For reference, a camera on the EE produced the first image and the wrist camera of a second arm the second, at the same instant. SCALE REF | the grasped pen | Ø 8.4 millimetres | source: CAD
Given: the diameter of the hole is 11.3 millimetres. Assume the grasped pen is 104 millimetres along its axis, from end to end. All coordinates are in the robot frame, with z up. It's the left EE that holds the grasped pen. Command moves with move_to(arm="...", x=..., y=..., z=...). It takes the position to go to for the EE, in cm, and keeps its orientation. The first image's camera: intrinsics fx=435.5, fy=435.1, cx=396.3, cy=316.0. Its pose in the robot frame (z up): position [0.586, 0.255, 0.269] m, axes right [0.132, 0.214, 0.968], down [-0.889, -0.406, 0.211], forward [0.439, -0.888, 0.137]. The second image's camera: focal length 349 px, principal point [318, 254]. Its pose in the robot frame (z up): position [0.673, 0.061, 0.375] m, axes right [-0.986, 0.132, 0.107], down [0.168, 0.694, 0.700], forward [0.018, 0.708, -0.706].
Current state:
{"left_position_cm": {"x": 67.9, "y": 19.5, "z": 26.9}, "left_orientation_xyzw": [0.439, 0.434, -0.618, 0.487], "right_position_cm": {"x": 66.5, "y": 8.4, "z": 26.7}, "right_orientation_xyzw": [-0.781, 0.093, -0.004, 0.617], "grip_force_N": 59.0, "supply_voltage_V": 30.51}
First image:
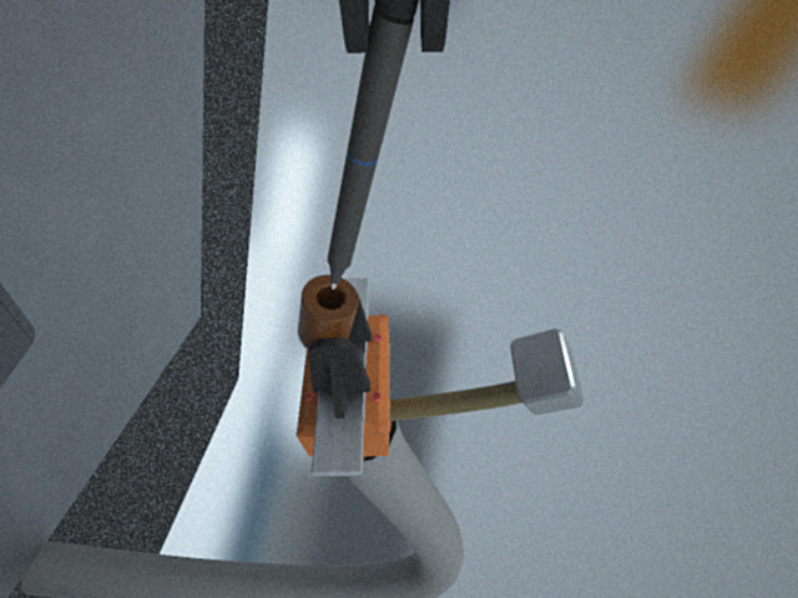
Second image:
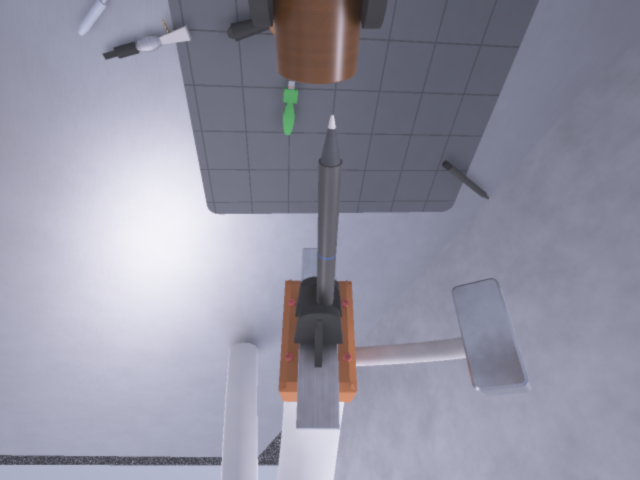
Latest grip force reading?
59.0 N
